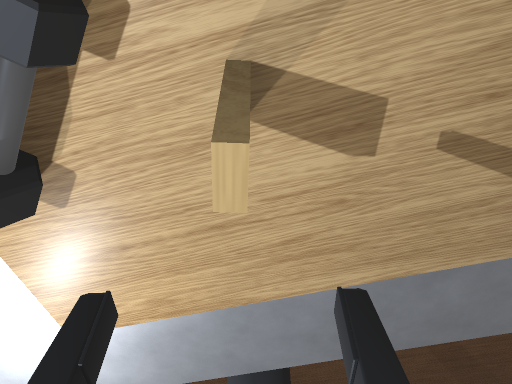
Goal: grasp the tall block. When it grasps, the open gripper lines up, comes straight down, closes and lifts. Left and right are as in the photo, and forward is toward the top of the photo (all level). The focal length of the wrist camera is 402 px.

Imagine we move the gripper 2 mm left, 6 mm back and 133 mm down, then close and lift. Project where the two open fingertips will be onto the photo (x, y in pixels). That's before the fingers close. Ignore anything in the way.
[179, 120] and [289, 118]

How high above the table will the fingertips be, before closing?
83 mm

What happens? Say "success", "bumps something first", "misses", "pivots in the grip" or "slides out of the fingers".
success

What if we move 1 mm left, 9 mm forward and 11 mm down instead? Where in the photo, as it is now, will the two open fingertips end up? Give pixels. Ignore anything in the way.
[116, 251] and [329, 247]

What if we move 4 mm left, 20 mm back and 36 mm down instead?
[142, 262] and [304, 259]

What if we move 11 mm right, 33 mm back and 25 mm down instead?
[179, 308] and [343, 305]

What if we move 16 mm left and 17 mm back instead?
[71, 339] and [275, 335]

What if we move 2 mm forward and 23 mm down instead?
[133, 242] and [324, 238]

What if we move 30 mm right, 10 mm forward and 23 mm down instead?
[223, 223] and [421, 219]

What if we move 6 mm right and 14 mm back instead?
[144, 334] and [349, 330]
